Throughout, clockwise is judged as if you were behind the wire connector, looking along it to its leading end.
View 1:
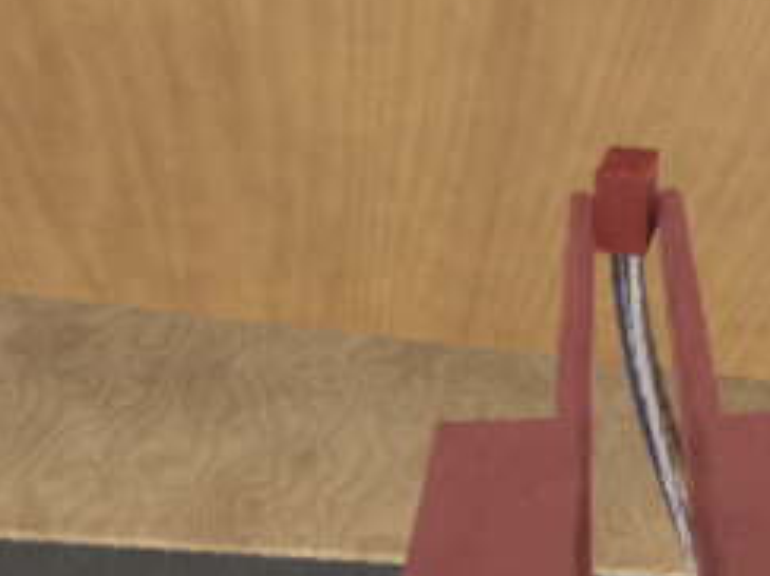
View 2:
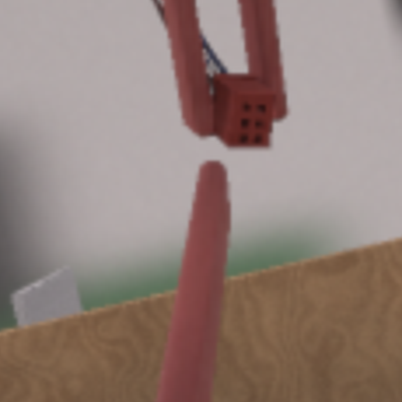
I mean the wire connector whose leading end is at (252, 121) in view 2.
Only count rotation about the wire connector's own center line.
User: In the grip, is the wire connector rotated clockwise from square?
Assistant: no

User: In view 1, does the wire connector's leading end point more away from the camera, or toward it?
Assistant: toward
